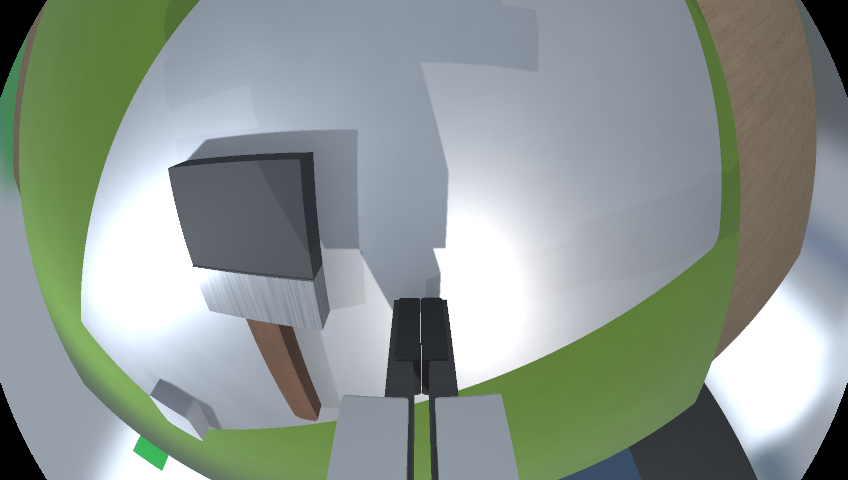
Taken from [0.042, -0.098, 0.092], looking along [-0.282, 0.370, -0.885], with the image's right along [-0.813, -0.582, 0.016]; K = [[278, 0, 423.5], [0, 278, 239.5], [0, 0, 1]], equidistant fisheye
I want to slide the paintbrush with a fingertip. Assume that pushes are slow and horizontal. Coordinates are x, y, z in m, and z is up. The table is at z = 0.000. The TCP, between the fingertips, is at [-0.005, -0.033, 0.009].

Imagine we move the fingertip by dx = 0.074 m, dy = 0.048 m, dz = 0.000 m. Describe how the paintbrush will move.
It slides along with almost no turn.
